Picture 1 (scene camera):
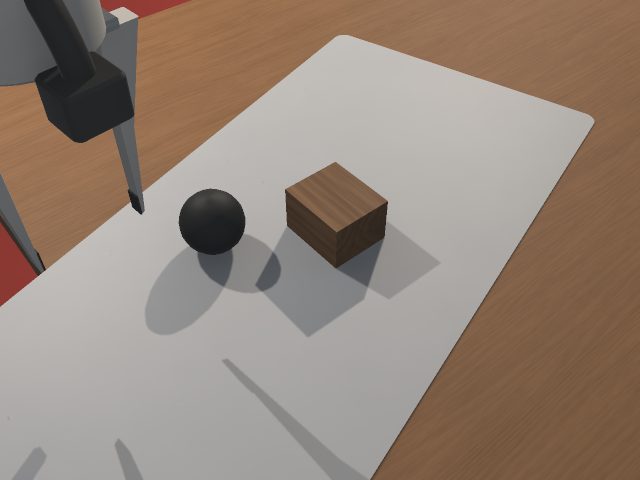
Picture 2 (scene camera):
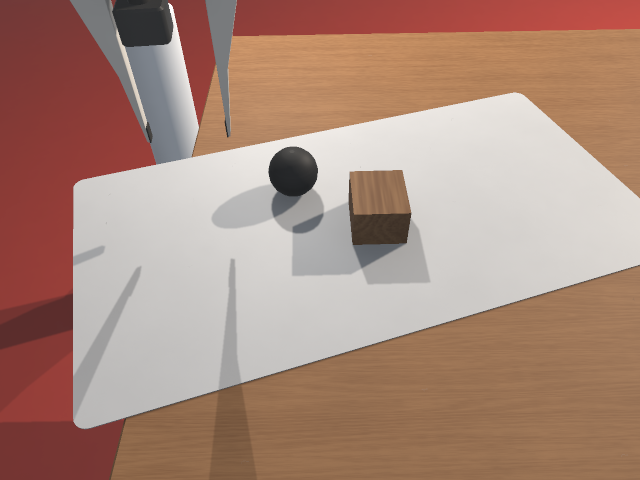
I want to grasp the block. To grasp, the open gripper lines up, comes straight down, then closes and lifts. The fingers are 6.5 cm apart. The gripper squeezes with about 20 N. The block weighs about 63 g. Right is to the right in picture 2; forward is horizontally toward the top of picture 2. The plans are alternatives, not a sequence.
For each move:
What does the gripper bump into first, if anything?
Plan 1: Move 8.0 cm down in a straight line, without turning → The table
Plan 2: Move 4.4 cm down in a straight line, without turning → Nothing
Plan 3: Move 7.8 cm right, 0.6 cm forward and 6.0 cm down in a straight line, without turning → The ball
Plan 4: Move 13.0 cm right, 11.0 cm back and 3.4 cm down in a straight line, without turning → Nothing
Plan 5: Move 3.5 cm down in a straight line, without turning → Nothing
